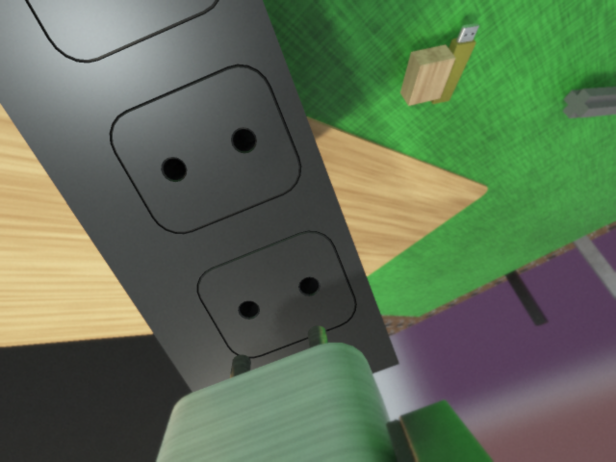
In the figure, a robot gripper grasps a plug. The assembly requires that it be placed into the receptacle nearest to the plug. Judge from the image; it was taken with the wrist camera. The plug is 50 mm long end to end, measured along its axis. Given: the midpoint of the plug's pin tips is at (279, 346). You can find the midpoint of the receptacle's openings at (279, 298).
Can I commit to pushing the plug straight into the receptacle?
Yes. It's lined up and straight, so guide it straight in.
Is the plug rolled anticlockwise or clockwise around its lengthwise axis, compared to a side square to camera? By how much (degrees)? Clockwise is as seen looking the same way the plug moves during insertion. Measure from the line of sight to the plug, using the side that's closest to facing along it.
Anticlockwise, 22 degrees
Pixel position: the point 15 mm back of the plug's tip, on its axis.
(279, 395)
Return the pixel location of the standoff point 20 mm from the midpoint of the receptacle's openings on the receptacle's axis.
(280, 341)
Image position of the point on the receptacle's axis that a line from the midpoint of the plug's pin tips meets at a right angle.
(280, 348)
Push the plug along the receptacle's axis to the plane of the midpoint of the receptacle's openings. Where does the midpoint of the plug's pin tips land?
(278, 297)
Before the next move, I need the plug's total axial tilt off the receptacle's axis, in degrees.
0 degrees
